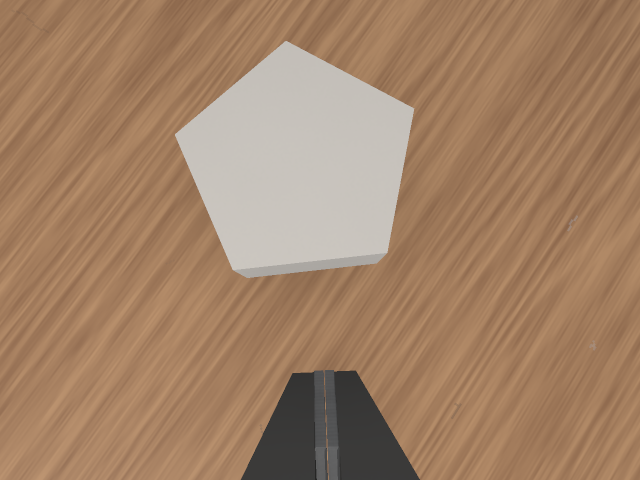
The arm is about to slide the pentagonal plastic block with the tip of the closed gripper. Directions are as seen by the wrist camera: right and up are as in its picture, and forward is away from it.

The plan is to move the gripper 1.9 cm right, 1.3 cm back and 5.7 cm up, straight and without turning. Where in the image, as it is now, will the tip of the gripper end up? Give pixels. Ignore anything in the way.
[406, 157]

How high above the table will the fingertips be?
2.6 cm

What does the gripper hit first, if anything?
The pentagonal plastic block

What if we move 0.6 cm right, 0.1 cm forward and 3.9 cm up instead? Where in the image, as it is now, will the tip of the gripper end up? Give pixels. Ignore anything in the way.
[349, 235]

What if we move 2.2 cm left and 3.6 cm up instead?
[237, 246]

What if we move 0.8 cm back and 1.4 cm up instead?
[325, 339]
